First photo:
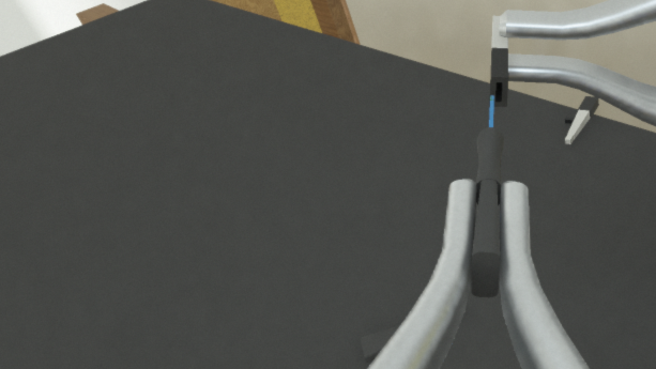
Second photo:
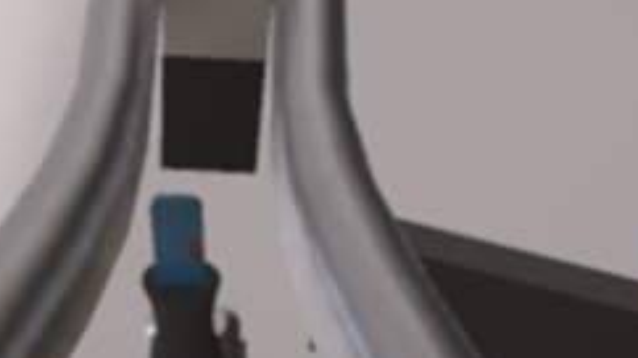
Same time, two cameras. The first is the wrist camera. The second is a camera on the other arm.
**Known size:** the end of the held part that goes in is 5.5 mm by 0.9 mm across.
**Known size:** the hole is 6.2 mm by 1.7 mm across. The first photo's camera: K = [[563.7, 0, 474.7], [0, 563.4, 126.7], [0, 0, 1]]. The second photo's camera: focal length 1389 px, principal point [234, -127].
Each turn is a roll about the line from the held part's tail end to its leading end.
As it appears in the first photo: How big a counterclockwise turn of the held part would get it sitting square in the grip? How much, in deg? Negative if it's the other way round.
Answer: 0
